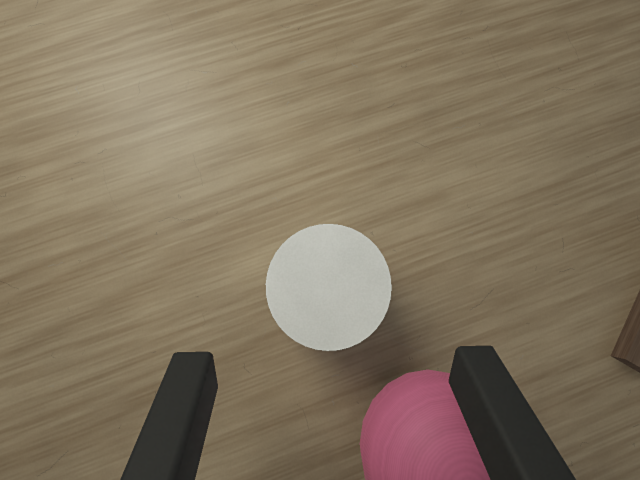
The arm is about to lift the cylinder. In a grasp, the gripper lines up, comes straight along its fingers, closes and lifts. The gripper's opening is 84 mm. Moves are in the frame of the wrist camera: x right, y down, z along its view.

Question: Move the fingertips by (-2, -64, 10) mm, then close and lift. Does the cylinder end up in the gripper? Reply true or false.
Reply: false

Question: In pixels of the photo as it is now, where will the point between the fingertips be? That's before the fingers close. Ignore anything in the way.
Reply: (329, 190)

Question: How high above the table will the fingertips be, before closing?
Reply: 54 mm

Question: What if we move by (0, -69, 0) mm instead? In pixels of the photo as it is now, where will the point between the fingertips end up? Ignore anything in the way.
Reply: (334, 174)

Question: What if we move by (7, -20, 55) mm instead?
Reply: (344, 290)
